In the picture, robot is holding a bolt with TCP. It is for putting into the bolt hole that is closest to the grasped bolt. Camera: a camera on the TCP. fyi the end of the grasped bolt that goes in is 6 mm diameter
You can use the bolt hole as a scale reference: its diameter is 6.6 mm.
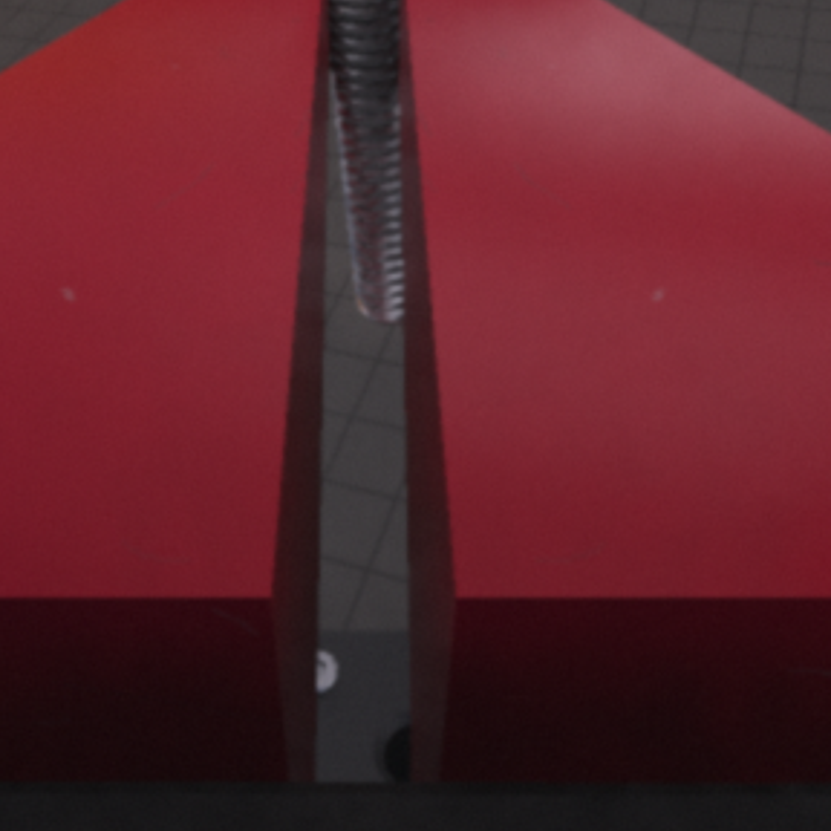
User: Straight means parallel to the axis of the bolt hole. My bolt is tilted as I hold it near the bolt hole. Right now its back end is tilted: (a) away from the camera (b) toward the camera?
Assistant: a
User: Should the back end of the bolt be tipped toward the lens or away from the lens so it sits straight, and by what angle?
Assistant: Toward the lens, 2.8°
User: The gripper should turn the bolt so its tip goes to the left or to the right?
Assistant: So the tip goes to the left.
